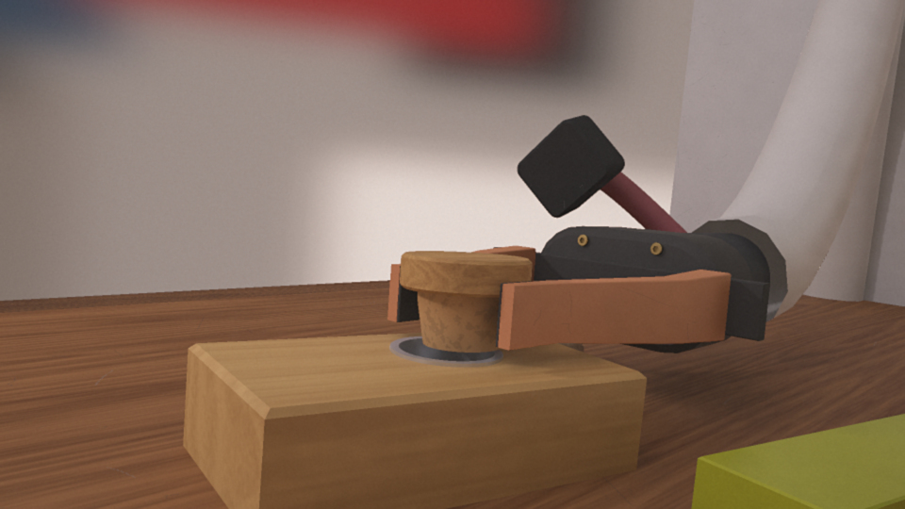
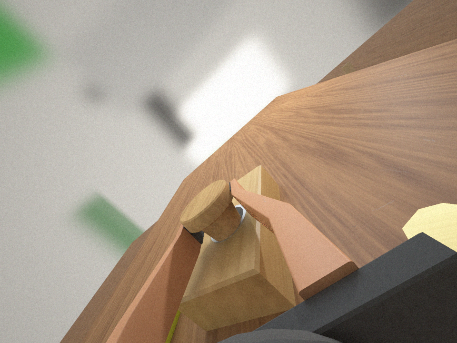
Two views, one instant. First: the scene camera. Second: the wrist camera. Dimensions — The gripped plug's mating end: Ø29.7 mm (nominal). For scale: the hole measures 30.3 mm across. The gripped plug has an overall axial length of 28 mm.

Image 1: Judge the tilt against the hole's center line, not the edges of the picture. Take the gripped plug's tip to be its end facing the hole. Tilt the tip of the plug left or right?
Left

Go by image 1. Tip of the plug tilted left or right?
Right

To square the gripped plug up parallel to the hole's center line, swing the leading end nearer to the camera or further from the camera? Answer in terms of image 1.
Further

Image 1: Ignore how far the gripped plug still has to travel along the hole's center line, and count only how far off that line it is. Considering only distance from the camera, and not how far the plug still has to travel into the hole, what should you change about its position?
Move it closer to the camera

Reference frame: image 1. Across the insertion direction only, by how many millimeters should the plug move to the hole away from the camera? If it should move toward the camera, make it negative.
-5.2 mm
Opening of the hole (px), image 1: (446, 349)
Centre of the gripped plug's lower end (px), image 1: (461, 344)
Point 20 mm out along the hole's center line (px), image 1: (452, 285)
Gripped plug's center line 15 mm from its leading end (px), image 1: (464, 297)
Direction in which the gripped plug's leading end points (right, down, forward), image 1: [-0.05, 1.00, 0.07]
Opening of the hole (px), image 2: (227, 222)
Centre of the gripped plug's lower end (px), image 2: (227, 226)
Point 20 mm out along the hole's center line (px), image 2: (210, 204)
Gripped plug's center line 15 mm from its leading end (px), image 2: (214, 212)
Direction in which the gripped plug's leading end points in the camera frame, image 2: [0.63, 0.74, 0.22]
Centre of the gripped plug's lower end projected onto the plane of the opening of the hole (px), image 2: (228, 227)
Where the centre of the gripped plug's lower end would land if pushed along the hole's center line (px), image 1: (461, 346)

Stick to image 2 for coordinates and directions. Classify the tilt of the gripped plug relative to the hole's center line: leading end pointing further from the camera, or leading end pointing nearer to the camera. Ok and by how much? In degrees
1.1° further
